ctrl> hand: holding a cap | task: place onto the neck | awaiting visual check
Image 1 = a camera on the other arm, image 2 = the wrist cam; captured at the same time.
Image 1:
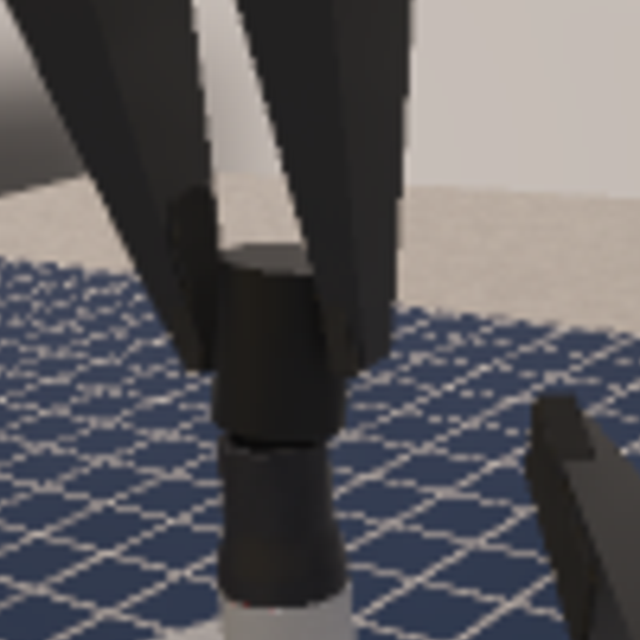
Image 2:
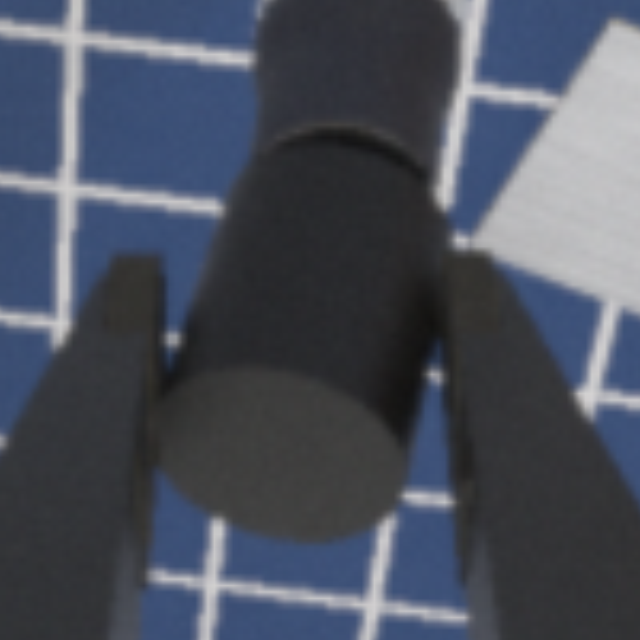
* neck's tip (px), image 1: (272, 434)
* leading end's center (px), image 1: (277, 421)
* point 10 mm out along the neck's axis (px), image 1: (267, 377)
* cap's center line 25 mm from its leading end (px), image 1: (287, 277)
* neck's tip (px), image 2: (340, 202)
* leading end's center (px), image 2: (339, 230)
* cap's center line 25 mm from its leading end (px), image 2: (284, 429)
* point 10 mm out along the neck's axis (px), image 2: (332, 271)
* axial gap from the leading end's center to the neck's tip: 1.7 mm
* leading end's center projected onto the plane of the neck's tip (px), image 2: (340, 218)
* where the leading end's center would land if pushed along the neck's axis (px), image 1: (278, 431)

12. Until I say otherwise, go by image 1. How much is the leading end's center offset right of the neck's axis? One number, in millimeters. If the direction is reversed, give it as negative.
+1.1

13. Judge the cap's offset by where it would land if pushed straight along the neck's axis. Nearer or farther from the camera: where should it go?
nearer

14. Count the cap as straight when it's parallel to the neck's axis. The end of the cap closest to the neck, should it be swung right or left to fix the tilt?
It should be swung right.

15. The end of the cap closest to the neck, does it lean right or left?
It leans left.

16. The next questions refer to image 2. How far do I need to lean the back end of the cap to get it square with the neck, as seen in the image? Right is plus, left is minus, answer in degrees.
6°

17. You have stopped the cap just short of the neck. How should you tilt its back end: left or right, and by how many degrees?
Right, 6°
